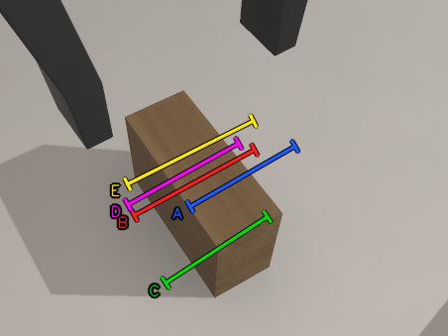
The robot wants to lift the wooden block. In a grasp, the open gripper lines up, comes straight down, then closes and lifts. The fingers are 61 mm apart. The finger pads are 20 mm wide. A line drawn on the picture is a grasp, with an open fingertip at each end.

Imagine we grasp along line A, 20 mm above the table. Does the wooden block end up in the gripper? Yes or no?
No
